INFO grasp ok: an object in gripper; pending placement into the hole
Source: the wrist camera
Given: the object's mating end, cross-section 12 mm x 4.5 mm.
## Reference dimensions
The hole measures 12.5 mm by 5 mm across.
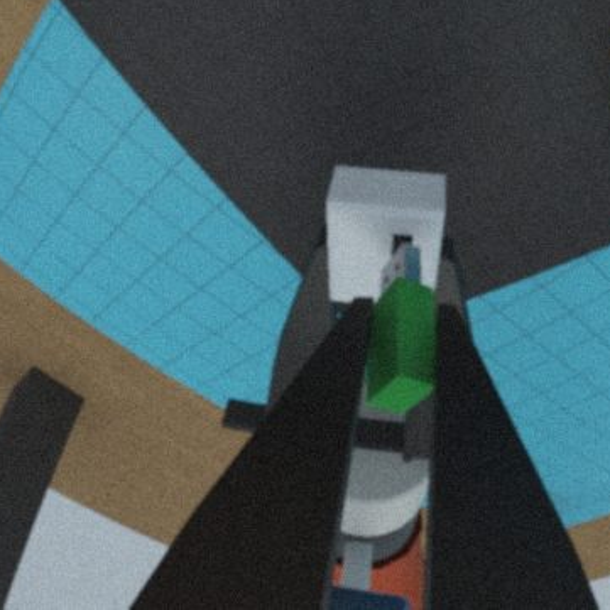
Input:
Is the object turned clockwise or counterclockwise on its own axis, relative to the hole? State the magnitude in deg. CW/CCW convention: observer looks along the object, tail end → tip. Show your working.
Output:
Across its tip, its midline runs from (392, 255) to (408, 261)
Matched to the hole, that would run from (390, 258) to (409, 259)
So it's rolled about 26° clockwise
Final answer: 26° clockwise

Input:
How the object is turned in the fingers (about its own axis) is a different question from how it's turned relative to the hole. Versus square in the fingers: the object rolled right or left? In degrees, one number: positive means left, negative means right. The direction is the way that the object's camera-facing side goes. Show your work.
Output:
Across its tip, its midline runs from (392, 255) to (408, 261)
Square in the fingers, that would run from (390, 258) to (409, 259)
So it's rolled about 26° right
Final answer: -26

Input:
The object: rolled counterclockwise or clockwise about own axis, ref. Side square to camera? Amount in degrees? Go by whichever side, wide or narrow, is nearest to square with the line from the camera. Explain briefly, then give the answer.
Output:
Across its tip, its midline runs from (392, 255) to (408, 261)
Square to the camera, that would run from (390, 259) to (409, 258)
So it's rolled about 29° clockwise
Final answer: 29° clockwise

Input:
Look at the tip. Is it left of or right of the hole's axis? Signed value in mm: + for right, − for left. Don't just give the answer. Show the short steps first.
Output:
Tip at (400, 258), hole at (402, 253)
Gap along the axis ≈ 4.0 mm
Pushed straight in, it lands at (401, 247)
Its miss has a component of 1.4 px left
Scale that way ≈ 4.06 px/mm
Offset = 1.4 / 4.06 = 0.3 mm
Final answer: -0.3

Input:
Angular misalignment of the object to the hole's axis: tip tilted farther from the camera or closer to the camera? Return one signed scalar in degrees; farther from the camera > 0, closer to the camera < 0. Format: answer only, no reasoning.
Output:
-4

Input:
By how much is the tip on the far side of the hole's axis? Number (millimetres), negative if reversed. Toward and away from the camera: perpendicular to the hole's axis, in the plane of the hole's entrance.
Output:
-2.0

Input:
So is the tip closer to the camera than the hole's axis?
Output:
yes

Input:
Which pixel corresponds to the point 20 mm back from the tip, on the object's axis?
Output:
(400, 326)

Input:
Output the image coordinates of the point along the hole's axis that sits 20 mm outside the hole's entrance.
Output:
(396, 315)

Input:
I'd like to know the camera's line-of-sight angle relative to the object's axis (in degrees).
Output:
48

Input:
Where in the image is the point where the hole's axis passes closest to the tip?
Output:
(401, 264)
